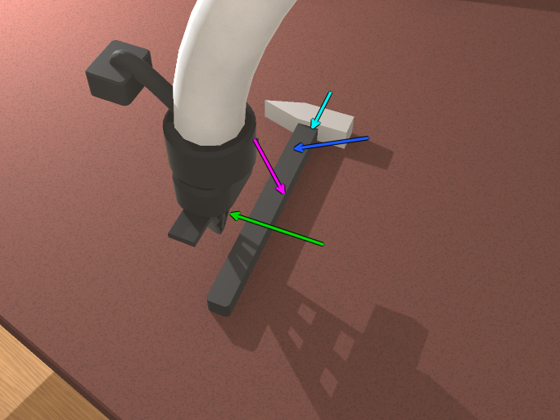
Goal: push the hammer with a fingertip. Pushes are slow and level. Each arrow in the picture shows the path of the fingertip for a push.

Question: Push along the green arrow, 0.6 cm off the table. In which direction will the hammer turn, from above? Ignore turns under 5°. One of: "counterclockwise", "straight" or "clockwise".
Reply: clockwise
